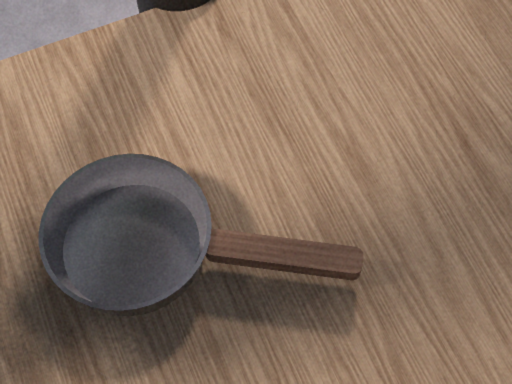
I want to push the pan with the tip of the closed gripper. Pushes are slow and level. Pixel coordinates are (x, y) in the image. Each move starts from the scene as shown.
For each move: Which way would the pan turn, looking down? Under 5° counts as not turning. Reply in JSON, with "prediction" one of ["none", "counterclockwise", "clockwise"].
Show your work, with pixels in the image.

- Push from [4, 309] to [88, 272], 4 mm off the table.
Center of mass: [142, 242]
Looking along the push, its line passes 1 mm right of the center of mass.
That leaves almost no lever to turn it.
Answer: {"prediction": "none"}

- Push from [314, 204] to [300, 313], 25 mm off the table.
Center of mass: [142, 242]
Looking along the push, its line passes 130 mm left of the center of mass.
Pushing on the left turns it clockwise.
Answer: {"prediction": "clockwise"}

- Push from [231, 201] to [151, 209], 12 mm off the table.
Center of mass: [142, 242]
Looking along the push, its line passes 28 mm right of the center of mass.
Pushing on the right turns it counterclockwise.
Answer: {"prediction": "counterclockwise"}
